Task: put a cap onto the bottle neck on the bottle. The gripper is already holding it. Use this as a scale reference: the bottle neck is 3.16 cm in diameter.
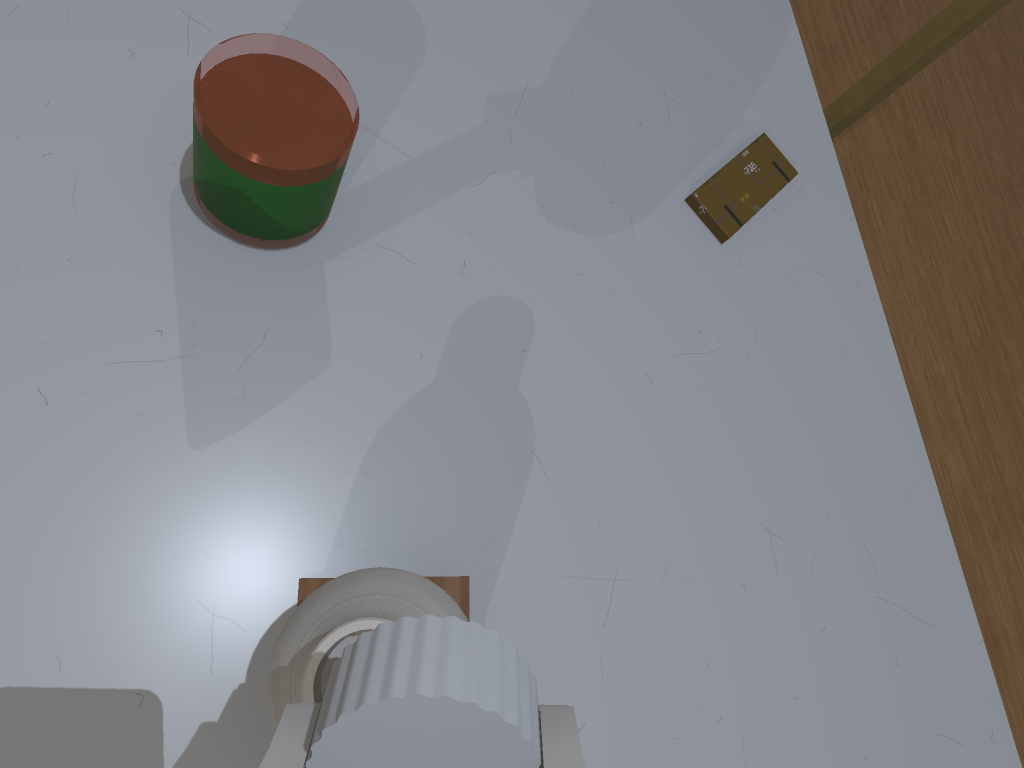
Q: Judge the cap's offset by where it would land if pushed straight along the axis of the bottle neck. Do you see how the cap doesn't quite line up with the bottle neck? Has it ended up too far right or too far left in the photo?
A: It's ended up too far right.
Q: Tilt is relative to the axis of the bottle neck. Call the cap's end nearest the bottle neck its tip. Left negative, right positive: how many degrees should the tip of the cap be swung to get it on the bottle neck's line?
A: -4°
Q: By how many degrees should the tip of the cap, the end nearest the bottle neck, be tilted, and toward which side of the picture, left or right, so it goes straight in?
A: 4° to the left
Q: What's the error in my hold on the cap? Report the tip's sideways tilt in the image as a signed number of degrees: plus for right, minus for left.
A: 4°
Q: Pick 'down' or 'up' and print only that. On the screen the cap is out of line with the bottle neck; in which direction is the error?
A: up
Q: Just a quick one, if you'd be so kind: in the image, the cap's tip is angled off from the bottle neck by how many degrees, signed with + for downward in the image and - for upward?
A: -43°
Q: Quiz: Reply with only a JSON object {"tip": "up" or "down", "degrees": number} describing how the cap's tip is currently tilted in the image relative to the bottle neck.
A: {"tip": "up", "degrees": 43}
